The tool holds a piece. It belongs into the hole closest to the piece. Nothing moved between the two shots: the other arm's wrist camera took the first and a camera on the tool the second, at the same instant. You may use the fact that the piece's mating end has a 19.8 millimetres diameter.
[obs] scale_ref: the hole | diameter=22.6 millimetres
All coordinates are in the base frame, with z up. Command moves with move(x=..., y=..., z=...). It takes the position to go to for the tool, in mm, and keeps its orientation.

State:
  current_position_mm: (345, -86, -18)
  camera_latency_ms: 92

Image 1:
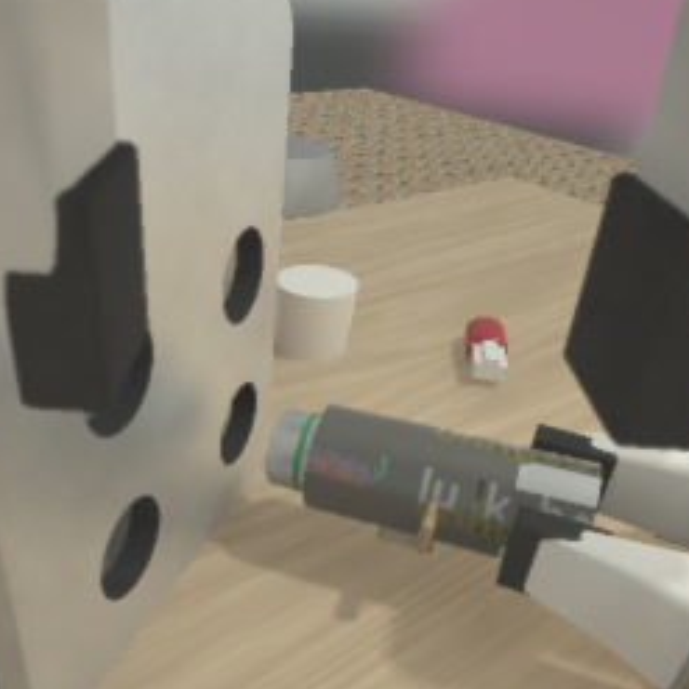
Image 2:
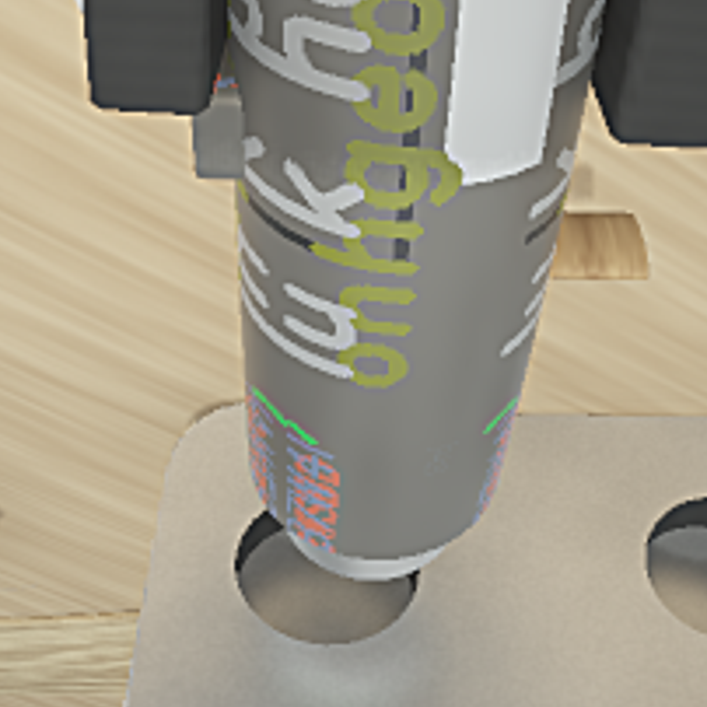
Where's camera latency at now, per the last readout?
92 ms
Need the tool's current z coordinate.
-18
